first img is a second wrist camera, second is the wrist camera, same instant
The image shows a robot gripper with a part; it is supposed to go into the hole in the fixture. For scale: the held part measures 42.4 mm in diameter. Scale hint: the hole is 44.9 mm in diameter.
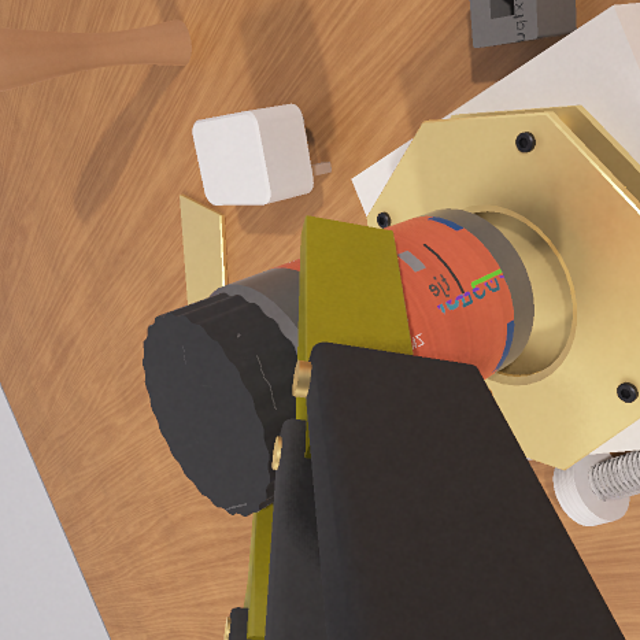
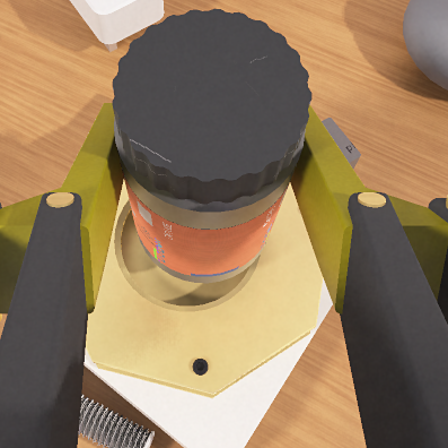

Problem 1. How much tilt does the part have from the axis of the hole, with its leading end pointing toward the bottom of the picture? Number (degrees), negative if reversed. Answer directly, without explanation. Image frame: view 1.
-2
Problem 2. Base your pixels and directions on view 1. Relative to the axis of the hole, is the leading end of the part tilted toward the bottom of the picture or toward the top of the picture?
up
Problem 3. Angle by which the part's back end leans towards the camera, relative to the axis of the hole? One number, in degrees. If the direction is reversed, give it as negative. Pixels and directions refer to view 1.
1
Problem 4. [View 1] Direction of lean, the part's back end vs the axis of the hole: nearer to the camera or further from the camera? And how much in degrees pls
1° nearer
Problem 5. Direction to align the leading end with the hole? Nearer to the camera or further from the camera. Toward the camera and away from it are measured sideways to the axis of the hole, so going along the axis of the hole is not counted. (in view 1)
further
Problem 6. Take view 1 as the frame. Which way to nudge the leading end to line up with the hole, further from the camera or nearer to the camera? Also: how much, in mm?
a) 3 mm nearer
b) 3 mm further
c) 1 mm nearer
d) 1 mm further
b
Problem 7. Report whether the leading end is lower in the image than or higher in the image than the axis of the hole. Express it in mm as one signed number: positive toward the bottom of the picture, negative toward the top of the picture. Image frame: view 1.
-5
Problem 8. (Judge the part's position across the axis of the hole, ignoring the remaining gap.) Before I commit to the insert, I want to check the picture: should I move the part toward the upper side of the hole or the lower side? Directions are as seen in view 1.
Move it toward the lower side in the picture.
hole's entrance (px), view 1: (493, 297)
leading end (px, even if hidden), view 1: (464, 290)
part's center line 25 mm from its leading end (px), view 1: (396, 322)
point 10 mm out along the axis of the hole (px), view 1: (468, 308)
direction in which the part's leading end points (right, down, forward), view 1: [0.73, -0.31, 0.61]
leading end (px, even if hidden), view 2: (202, 217)
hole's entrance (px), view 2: (187, 237)
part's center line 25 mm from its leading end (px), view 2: (204, 188)
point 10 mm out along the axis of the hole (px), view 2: (187, 226)
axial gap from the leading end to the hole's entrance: 12 mm
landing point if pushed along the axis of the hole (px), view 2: (202, 230)
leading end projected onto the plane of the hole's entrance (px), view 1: (493, 278)
